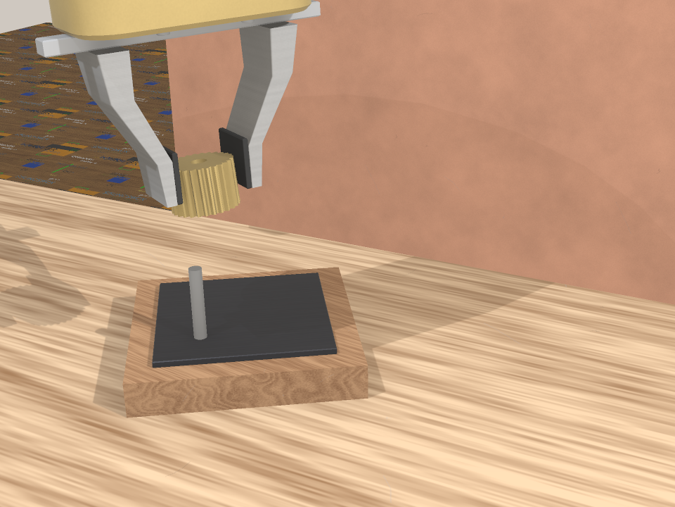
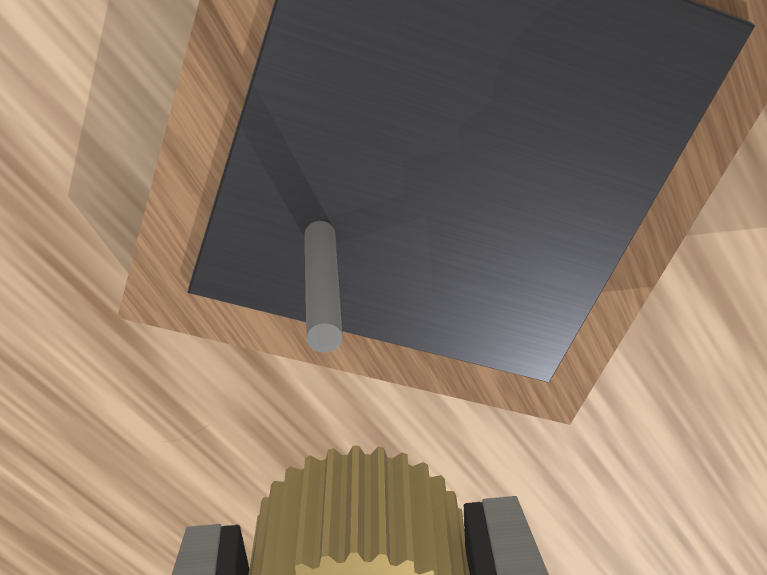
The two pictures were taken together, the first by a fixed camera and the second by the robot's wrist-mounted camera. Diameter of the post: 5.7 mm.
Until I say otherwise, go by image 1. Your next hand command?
Tilt the held piece's tail end 5° to the right and 4° toward the viewer, pivoting on its leading end. Shift the held piece 7 mm to the left and 8 mm away from the viewer. Then guide it straight on.
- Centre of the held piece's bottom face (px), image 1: [206, 206]
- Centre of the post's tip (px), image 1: [194, 268]
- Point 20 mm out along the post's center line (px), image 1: [191, 224]
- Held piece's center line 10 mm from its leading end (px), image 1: [202, 183]
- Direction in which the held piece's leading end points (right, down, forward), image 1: [0.12, 0.94, 0.33]
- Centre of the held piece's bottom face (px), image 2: [360, 527]
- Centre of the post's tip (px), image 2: [324, 338]
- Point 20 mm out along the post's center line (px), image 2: [328, 423]
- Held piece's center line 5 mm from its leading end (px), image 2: [360, 554]
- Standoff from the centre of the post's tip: 31 mm
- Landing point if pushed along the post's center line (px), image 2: [349, 385]
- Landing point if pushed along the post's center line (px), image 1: [211, 274]
